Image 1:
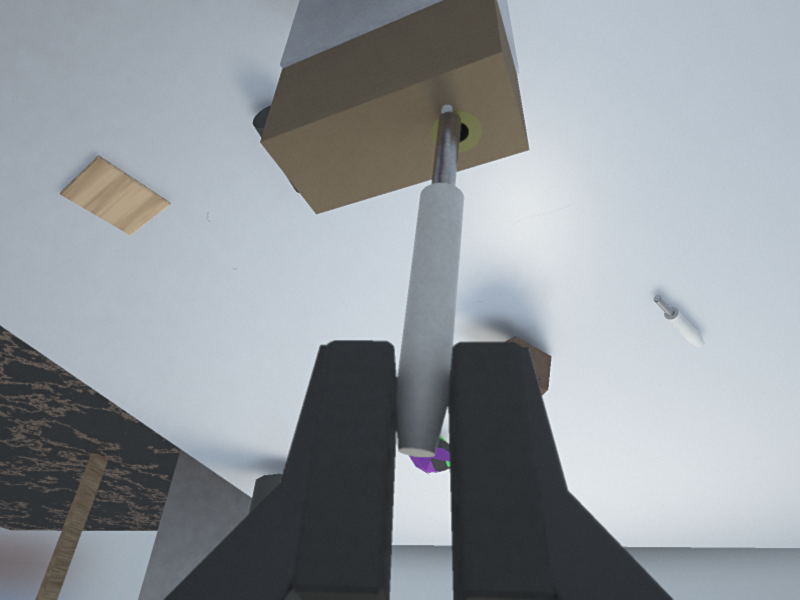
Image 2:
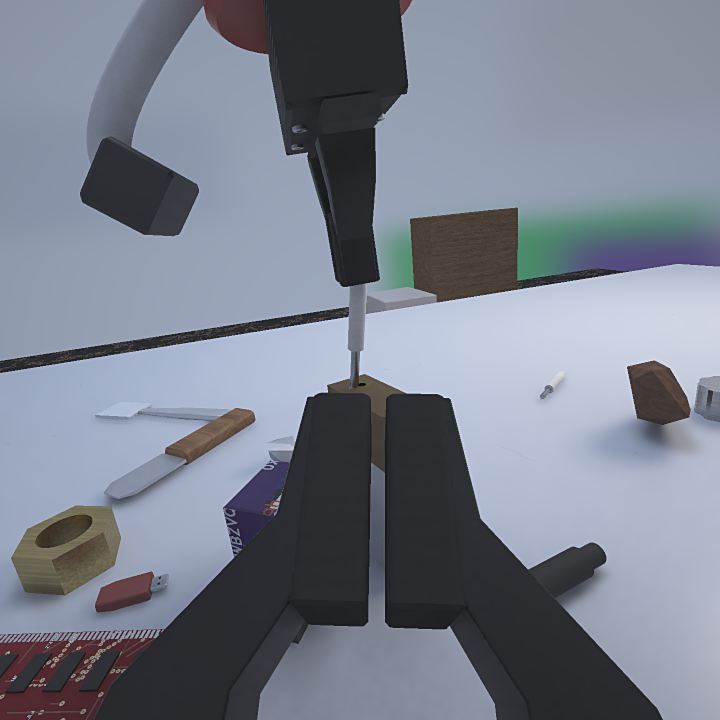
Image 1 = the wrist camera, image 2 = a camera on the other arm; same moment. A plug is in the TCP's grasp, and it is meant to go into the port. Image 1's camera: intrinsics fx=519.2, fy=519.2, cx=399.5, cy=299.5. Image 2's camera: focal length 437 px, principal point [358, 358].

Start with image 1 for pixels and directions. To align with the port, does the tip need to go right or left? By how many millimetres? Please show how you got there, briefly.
Tip at [450, 117], port at [456, 132]
Gap along the axis ≈ 0.4 mm
Pushed straight in, it lands at [450, 116]
Its miss has a component of 5.7 px left
Scale that way ≈ 5.56 px/mm
Offset = 5.7 / 5.56 = 1.0 mm
So: Right, 1.0 mm
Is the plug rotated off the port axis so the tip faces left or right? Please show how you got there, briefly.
Tip at [450, 117]
50 mm back along its center line: [423, 386]
If it were straight, that would be at [457, 368]
The difference has a component of 37.1 px left
At about 7.82 px/mm, that's 37.1 / 7.82 = 4.7 mm
Its back end leans asin(4.7 / 50) = 5° that way, so its tip points right
So: Right
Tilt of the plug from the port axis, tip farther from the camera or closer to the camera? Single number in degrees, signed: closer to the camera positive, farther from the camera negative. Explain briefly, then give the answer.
Tip at [450, 117]
50 mm back along its center line: [423, 386]
If it were straight, that would be at [457, 368]
The difference has a component of 21.8 px farther from the camera
At about 3.59 px/mm, that's 21.8 / 3.59 = 6.1 mm
Its back end leans asin(6.1 / 50) = 7° that way, so its tip points closer to the camera
So: 7
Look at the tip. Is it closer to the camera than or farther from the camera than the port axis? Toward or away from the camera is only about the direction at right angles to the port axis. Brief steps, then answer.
Image 1: tip at [450, 117], port at [456, 132]
Image 2: tip at [354, 386], port at [361, 384]
Let g be the gap along the axis, d the offset away from image 1's camera, and s the offset to the right in image 1
s ≈ -1.0 mm
In image 1 it looks -2.5 mm out along the axis: 0.6 g + 0.8 d + 0.01 s = -2.5
In image 2 it looks -0.2 mm out along the axis: 0.93 g + 0.07 d + 0.35 s = -0.2
Solving: g = 0.4 mm, d = -3.4 mm
So: Closer
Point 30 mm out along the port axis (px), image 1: [461, 257]
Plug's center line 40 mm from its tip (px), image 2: [357, 299]
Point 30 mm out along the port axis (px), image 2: [354, 321]
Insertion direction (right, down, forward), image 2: [0.10, 0.95, 0.30]
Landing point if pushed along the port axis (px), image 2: [354, 386]
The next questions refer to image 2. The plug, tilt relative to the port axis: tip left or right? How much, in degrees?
Left, 8°
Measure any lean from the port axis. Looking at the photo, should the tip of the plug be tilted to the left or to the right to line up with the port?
To the right.
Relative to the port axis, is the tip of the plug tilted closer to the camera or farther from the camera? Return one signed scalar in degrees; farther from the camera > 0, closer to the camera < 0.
4
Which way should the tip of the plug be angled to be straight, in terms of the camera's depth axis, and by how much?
Toward the camera, 4°
